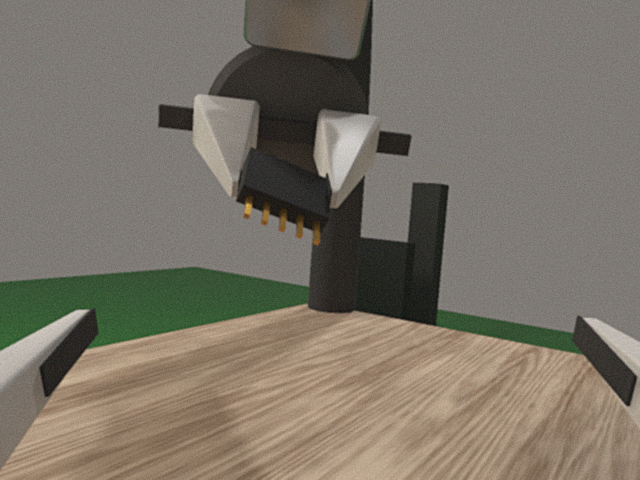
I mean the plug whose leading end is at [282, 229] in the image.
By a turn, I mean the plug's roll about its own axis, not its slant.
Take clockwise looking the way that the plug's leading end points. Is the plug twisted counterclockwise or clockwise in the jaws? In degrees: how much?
Counterclockwise, 18 degrees

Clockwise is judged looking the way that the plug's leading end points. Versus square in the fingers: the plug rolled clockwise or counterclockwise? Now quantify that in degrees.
Counterclockwise, 18 degrees
